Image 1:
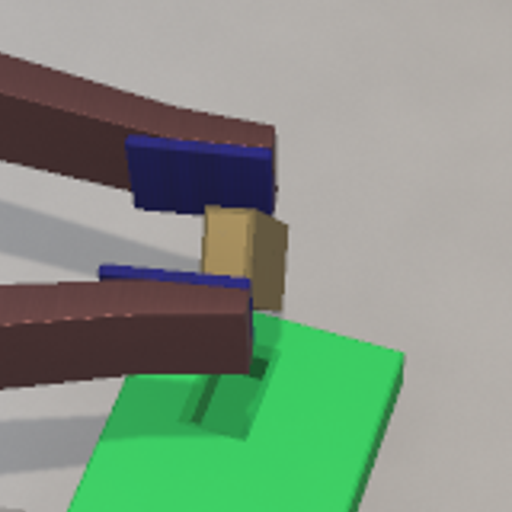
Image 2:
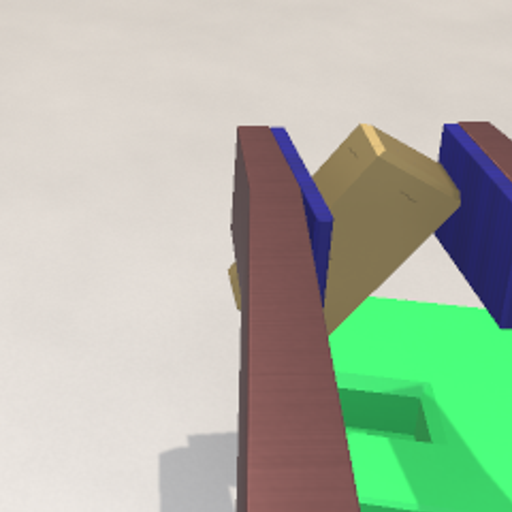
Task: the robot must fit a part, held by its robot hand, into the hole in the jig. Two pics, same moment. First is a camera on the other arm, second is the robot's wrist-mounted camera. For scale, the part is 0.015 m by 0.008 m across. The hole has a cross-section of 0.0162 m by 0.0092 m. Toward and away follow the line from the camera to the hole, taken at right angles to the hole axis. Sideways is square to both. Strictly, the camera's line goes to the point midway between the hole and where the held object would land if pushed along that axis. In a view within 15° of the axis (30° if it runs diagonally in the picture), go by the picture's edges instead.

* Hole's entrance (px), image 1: [230, 386]
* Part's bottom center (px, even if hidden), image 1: [263, 267]
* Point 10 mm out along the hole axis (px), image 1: [227, 356]
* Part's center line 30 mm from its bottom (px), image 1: [230, 257]
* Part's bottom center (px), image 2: [268, 312]
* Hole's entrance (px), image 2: [371, 404]
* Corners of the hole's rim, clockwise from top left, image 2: [315, 376], [421, 389], [433, 434], [320, 420]
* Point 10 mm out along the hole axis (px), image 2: [379, 352]
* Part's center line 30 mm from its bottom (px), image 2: [397, 176]
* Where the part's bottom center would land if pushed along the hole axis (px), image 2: [261, 385]
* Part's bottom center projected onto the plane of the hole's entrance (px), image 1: [266, 312]

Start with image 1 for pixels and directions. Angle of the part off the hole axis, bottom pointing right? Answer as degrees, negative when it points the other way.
11

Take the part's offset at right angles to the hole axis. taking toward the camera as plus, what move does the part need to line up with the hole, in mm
+15 mm

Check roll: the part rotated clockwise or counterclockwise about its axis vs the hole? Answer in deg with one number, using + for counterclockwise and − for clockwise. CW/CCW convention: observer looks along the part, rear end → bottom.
11

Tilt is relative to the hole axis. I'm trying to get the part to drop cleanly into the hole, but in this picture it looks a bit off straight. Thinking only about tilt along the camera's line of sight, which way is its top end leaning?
Toward the camera

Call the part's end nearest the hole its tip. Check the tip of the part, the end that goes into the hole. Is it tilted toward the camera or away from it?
Away from it
